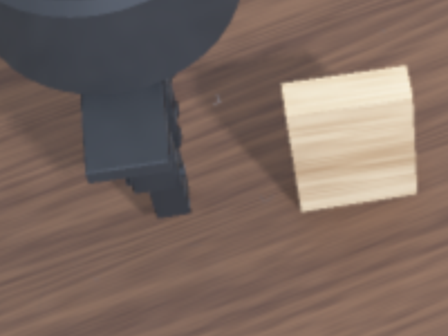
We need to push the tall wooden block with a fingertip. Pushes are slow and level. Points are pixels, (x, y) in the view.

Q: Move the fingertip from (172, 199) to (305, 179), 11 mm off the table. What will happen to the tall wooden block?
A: It slides along with almost no turn.
